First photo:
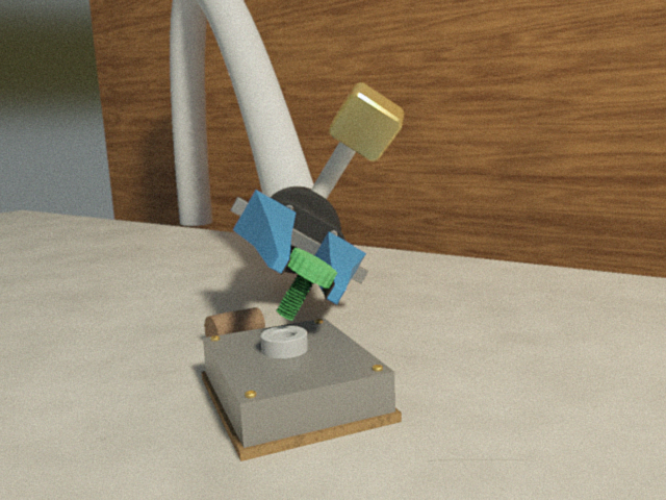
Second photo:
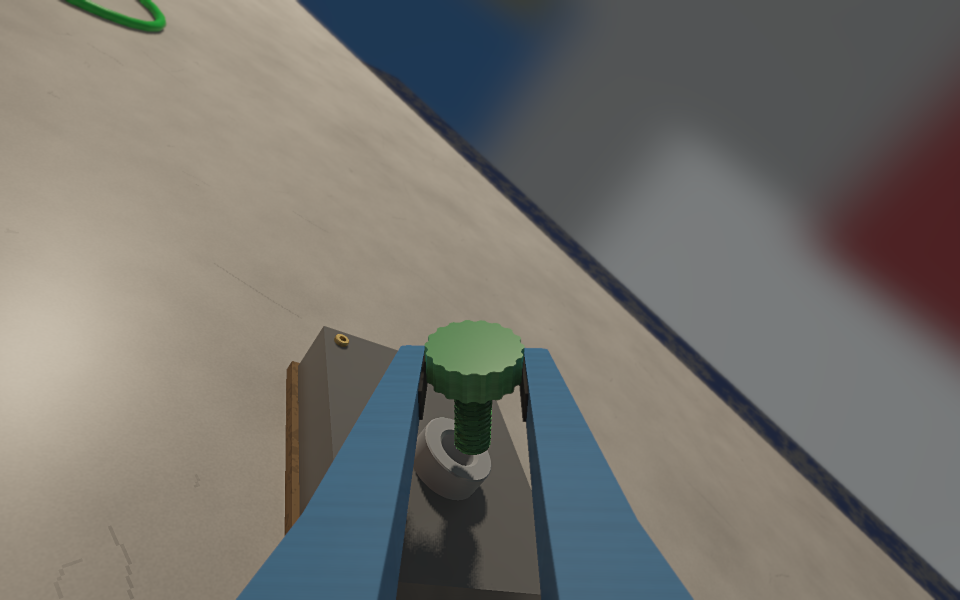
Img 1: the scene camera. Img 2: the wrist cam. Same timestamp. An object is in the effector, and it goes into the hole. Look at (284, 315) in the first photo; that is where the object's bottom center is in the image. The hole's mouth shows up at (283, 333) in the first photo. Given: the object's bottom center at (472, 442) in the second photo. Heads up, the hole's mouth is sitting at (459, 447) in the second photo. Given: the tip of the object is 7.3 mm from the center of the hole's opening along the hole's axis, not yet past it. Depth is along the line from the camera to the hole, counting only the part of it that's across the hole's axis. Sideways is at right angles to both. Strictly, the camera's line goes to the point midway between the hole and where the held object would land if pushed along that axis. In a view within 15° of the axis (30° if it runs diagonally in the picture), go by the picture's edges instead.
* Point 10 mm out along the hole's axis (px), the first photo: (282, 313)
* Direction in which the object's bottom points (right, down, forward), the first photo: [-0.51, 0.86, 0.10]
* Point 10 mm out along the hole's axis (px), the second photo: (479, 424)
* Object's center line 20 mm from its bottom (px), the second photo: (473, 382)
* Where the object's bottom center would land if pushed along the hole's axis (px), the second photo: (457, 460)
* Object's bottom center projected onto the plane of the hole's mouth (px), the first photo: (285, 329)
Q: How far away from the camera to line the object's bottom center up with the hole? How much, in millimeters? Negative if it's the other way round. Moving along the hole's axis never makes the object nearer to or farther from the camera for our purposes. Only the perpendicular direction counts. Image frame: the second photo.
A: 5.0
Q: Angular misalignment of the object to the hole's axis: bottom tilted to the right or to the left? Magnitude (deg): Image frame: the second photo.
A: Right, 29°
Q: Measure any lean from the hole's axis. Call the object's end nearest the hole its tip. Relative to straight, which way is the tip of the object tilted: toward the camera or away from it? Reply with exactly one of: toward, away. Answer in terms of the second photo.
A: away
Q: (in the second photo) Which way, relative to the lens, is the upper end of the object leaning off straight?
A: Toward the lens
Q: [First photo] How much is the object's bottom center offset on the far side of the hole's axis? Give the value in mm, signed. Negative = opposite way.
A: 5.3
